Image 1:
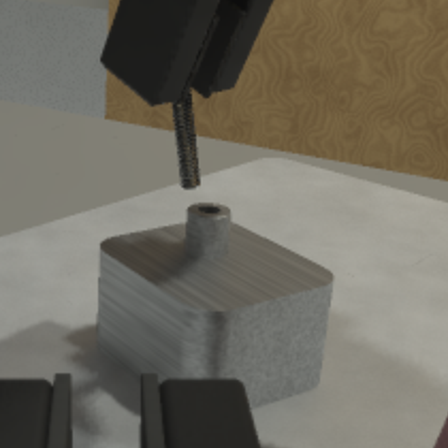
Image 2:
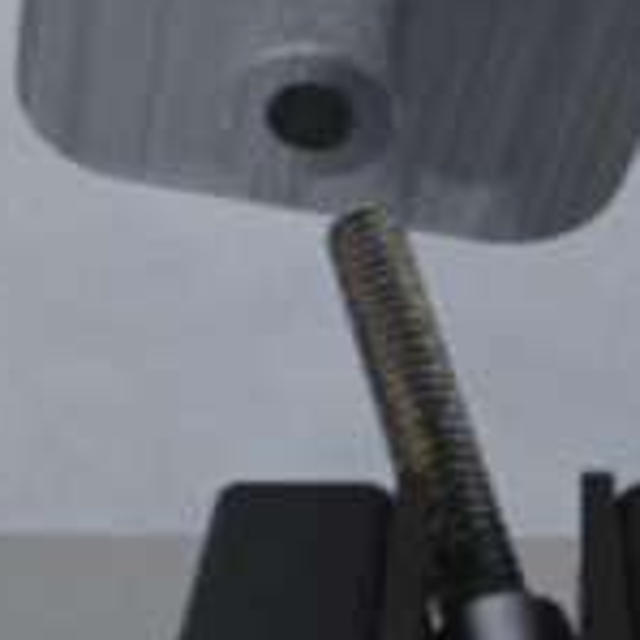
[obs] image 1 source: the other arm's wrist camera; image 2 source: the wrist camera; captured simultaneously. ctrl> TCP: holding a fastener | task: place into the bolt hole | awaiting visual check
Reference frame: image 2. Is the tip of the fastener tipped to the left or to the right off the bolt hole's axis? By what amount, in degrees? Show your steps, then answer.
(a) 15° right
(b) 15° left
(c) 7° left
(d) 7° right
Tip at (363, 230)
30 mm back along its center line: (466, 552)
If it were straight, that would be at (338, 572)
The difference has a component of 125.6 px to the right
At about 16.07 px/mm, that's 125.6 / 16.07 = 7.8 mm
Its back end leans asin(7.8 / 30) = 15° that way, so its tip points to the left
Final answer: b
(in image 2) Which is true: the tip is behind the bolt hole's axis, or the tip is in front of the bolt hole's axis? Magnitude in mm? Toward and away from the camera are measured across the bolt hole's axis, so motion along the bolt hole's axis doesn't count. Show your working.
Image 2: tip at (363, 230), bolt hole at (310, 117)
Image 1: tip at (190, 185), bolt hole at (209, 209)
Let g be the gap along the axis, d the offset away from image 2's camera, and s the offset to the right in image 2
s ≈ 4.5 mm
In image 2 it looks 7.7 mm out along the axis: 0.67 g + 0.74 d - 0.02 s = 7.7
In image 1 it looks 6.7 mm out along the axis: 0.94 g + 0.23 d - 0.24 s = 6.7
Solving: g = 7.3 mm, d = 3.9 mm
Final answer: 3.9 mm behind
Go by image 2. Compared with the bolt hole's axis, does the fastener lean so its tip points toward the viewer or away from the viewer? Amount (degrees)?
3° away
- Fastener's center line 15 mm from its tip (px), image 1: (185, 139)
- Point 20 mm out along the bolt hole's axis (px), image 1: (214, 144)
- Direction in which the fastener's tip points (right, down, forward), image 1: [0.14, 0.81, 0.57]
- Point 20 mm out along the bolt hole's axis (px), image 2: (289, 318)
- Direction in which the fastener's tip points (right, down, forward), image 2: [-0.26, -0.68, 0.68]
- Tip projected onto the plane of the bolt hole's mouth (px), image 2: (367, 162)
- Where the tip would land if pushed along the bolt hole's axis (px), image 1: (189, 208)
